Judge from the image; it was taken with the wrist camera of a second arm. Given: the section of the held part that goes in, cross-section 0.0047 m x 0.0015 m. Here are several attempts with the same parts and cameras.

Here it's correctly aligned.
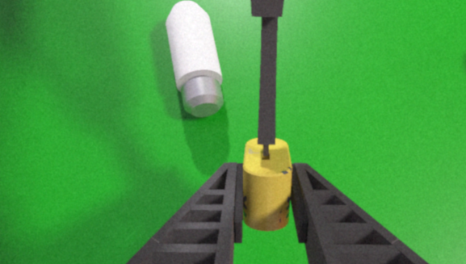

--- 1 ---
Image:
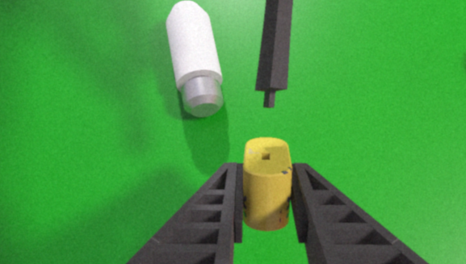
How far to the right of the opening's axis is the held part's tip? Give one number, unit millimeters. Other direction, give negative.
0.4
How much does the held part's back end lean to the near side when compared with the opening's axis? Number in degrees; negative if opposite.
-17
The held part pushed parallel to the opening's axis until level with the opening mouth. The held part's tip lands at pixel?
(267, 151)
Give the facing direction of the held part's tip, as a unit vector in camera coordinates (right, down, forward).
[-0.09, 0.99, 0.12]

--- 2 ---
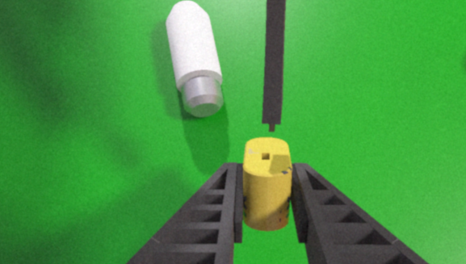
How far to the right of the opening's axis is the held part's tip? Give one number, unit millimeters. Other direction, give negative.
1.5
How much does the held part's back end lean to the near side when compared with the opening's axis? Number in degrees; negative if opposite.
13
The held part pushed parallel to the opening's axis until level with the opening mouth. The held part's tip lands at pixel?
(271, 157)
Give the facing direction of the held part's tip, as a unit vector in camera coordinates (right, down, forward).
[0.00, 0.80, 0.60]

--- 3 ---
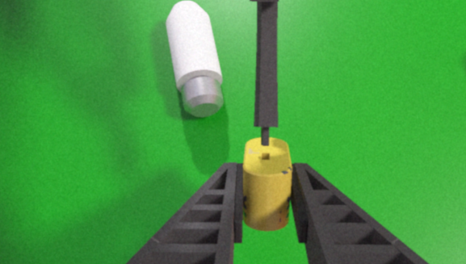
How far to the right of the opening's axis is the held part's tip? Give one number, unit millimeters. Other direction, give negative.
-0.3
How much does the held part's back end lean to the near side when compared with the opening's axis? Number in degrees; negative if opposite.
-16
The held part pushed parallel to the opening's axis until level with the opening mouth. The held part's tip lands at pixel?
(264, 164)
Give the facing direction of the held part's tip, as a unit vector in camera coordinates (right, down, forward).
[-0.01, 0.99, 0.14]
